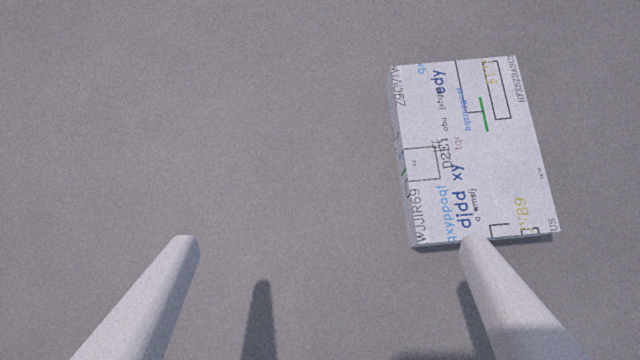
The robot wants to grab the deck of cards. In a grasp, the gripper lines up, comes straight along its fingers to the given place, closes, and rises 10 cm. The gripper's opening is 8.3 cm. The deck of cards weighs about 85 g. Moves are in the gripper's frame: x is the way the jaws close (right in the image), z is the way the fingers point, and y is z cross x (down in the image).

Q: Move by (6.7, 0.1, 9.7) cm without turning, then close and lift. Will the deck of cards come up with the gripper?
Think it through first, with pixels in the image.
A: Open fingertips: (375, 117) and (533, 116)
Their height above the table: 0.5 cm
Way in: clear.
The fingers overlap it by 2.7 cm from their tips.
Width at the pads: 6.6 cm
Once gripped, the pads press on it about 5° from head-on.
Weight: about 85 g
Center of mass: (463, 149)
The pads can hold that.
Answer: Yes.
